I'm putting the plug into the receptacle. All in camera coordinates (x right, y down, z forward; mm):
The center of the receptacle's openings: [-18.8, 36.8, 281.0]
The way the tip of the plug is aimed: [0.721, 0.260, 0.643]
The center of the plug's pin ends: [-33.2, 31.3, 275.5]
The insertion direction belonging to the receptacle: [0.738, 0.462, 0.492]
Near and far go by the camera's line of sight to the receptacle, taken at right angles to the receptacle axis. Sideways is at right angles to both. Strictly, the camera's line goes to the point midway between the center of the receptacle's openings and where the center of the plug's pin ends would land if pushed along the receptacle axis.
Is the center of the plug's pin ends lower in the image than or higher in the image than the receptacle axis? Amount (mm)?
lower, 2.5 mm
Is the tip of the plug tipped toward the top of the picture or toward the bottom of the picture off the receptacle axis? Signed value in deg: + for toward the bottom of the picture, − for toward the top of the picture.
-11
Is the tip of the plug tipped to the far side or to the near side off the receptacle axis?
far side
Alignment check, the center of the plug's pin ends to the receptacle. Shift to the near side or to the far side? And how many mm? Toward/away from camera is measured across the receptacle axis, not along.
near side, 3.1 mm
